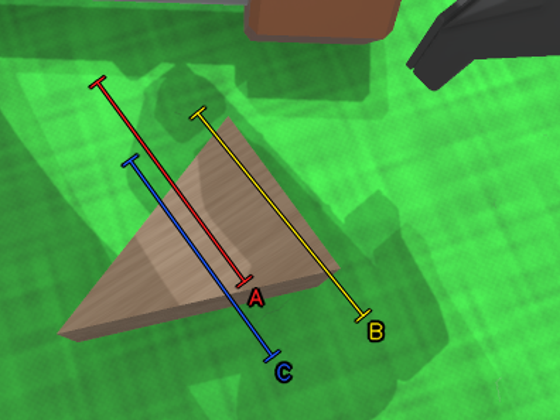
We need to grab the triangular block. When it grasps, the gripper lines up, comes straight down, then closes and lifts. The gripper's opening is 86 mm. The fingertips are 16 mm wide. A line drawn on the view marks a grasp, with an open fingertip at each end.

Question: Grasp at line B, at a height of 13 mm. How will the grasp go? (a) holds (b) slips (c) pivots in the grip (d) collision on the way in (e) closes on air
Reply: a
